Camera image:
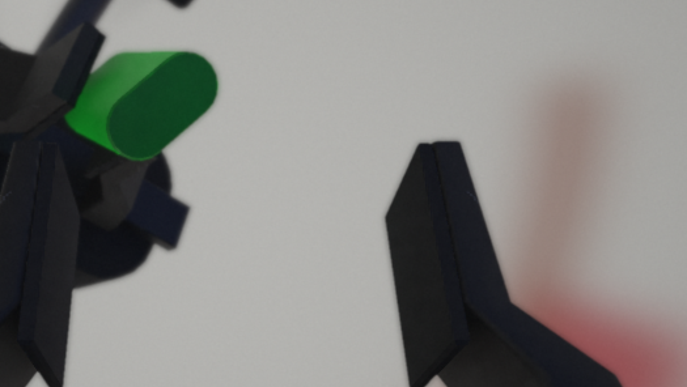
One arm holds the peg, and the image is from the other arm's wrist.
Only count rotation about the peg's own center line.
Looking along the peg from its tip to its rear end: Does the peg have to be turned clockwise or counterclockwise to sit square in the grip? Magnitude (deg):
Counterclockwise, 19 degrees
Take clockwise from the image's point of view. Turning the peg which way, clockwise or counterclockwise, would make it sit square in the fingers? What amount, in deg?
Counterclockwise, 19 degrees
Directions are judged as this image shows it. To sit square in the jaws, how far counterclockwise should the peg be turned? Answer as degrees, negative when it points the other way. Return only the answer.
19
